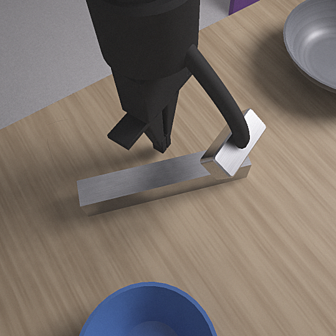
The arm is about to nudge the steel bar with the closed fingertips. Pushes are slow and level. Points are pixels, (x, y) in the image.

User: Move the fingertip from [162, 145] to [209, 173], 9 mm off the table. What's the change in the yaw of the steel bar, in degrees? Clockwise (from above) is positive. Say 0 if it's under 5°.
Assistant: 17
